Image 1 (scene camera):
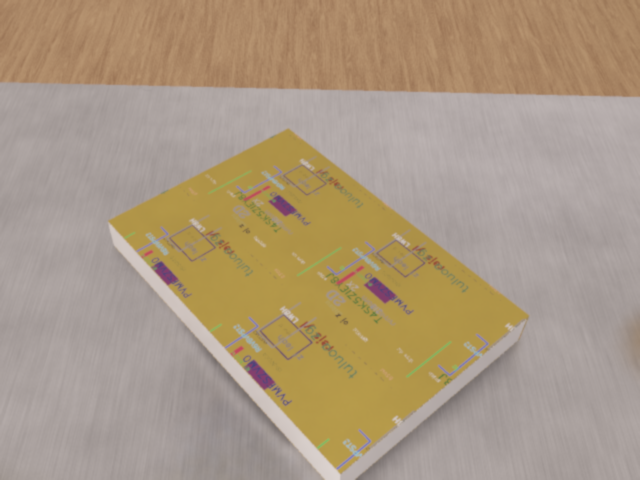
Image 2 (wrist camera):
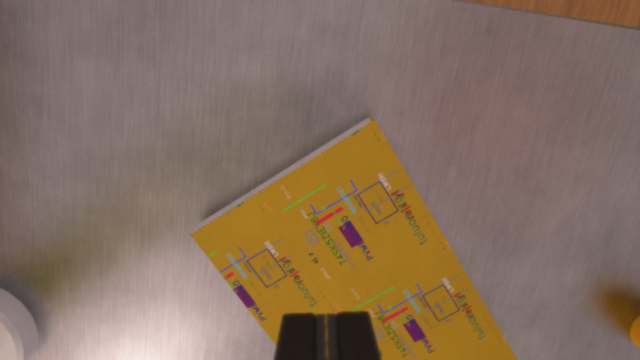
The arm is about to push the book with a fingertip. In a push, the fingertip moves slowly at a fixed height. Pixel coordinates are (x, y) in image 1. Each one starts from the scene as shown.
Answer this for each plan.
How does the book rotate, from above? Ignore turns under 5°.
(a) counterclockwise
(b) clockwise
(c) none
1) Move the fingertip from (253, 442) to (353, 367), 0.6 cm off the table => a
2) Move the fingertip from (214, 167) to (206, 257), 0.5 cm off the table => a
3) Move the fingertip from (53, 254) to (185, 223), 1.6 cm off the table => b
